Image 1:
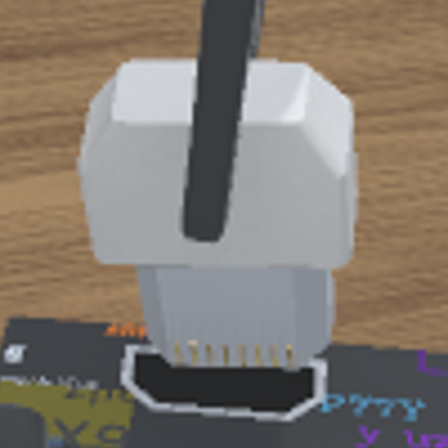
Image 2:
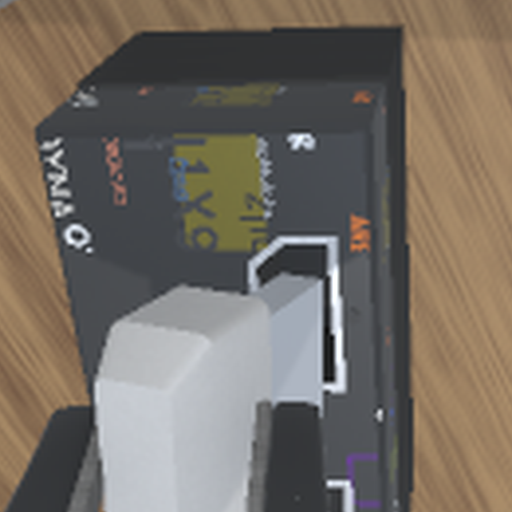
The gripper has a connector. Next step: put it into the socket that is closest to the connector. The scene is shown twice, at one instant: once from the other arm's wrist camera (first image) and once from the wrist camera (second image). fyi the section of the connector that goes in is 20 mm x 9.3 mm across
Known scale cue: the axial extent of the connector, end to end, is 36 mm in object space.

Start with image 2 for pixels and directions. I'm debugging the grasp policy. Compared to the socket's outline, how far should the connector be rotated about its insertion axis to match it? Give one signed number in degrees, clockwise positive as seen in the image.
-2°
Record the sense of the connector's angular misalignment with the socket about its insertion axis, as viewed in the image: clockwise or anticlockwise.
clockwise
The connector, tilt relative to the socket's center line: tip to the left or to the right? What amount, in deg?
18 deg right
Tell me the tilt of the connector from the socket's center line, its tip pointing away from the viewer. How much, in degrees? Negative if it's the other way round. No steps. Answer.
1
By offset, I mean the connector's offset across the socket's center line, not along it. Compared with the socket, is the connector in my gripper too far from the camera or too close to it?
It's too far from the camera.
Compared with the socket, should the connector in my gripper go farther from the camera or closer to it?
It should go closer to the camera.
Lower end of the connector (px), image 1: (239, 335)
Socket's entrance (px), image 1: (223, 383)
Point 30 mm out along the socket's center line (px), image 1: (240, 145)
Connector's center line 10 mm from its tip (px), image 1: (232, 274)
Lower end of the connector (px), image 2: (289, 349)
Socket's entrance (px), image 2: (296, 316)
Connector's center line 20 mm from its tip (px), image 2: (215, 407)
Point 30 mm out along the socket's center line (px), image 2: (257, 436)
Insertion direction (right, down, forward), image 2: [0.10, -0.53, 0.84]
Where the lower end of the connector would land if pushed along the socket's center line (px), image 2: (297, 326)
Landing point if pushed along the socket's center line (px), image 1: (236, 384)
